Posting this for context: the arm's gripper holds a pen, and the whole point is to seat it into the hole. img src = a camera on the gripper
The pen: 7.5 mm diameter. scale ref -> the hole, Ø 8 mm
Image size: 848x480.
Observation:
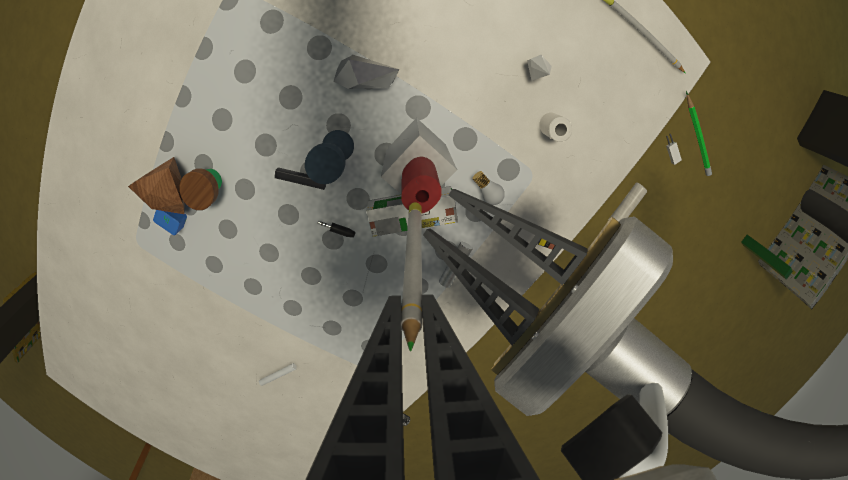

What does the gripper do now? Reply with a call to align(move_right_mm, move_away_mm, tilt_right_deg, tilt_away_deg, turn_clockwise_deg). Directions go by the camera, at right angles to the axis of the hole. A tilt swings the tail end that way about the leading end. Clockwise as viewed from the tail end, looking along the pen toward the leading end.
align(4.9, -5.4, 2, 1, 0)
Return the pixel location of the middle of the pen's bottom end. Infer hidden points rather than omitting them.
[415, 207]
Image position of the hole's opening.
[422, 196]
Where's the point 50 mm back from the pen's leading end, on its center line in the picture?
[413, 245]
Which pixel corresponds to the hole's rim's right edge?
[429, 196]
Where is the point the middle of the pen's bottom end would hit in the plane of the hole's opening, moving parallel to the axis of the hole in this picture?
[415, 205]
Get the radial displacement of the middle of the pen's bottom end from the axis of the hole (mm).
7.3 mm
